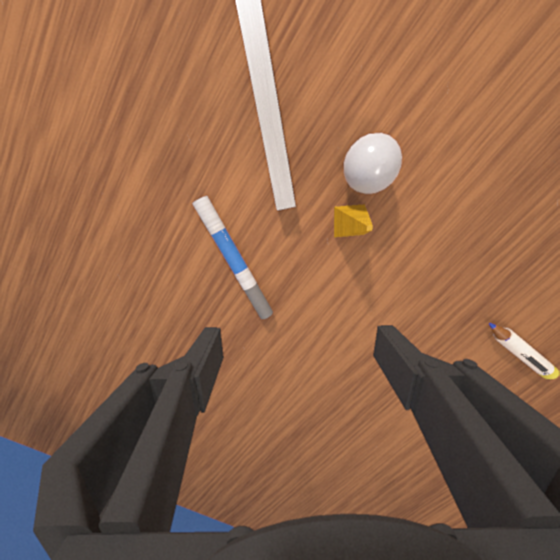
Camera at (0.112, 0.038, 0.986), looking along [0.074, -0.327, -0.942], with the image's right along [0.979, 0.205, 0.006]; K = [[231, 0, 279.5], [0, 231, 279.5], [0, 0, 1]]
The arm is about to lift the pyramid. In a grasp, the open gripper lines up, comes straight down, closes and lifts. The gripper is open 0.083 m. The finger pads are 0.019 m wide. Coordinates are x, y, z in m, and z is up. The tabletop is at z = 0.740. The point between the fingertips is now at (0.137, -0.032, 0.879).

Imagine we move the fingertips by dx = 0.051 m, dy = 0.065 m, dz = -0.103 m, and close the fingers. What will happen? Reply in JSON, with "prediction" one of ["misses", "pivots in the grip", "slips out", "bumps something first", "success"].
{"prediction": "success"}
